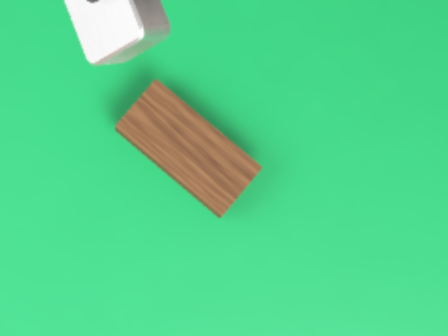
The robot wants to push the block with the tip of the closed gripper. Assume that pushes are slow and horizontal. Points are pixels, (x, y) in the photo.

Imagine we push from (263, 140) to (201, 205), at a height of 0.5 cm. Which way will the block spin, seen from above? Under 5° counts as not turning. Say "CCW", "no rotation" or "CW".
CW
